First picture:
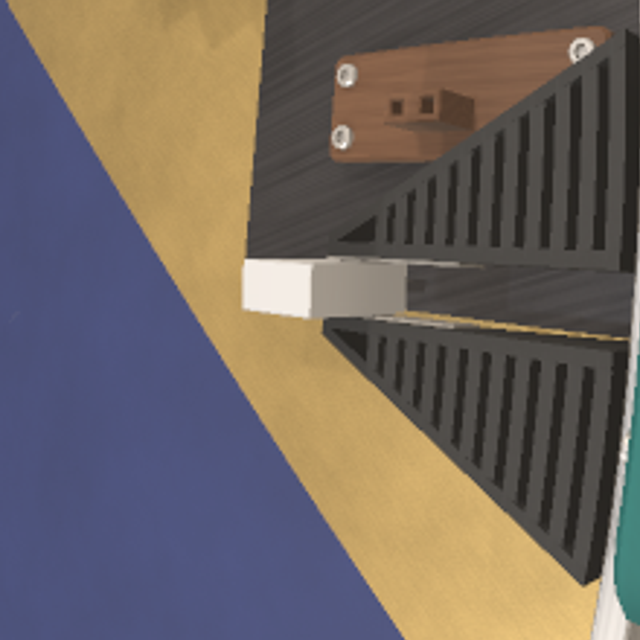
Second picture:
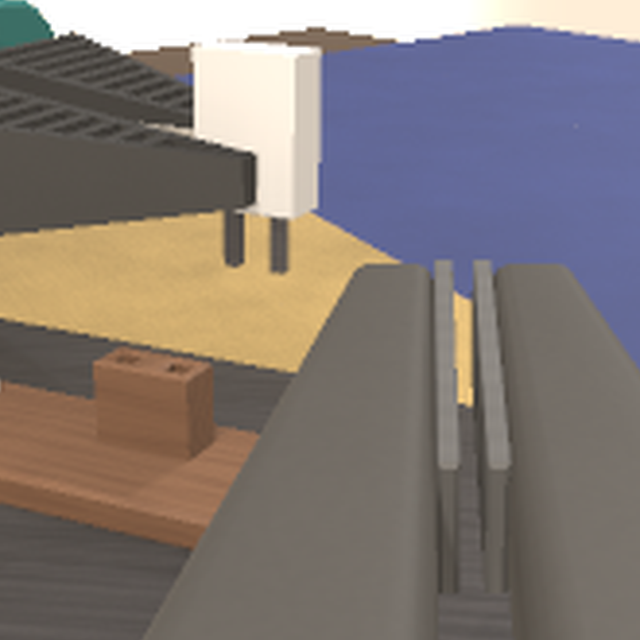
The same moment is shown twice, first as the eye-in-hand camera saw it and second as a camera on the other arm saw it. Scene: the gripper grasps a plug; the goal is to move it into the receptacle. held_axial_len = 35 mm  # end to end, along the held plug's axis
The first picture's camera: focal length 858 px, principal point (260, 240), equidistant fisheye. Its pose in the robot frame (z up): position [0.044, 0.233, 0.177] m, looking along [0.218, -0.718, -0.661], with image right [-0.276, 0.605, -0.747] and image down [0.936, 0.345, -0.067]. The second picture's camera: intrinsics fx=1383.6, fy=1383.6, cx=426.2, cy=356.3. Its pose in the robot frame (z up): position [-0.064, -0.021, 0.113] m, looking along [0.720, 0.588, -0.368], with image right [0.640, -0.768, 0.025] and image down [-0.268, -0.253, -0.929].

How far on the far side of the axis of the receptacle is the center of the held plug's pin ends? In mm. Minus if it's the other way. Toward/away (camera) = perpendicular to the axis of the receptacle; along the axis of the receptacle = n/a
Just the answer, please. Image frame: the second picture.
33
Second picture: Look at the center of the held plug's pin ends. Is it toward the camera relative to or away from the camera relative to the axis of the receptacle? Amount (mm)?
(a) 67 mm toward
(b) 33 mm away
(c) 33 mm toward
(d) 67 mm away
b
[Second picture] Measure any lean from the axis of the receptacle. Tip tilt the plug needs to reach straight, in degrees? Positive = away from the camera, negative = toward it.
+2°
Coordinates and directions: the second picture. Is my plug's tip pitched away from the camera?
No.
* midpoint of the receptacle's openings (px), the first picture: (410, 106)
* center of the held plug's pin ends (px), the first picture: (404, 284)
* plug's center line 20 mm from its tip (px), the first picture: (334, 286)
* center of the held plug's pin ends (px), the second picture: (256, 268)
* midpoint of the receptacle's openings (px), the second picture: (152, 361)
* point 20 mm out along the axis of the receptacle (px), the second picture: (145, 220)
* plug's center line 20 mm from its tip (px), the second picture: (256, 143)
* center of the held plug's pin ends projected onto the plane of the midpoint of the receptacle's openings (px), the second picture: (256, 282)
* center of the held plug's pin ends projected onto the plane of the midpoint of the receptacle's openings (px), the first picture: (412, 284)
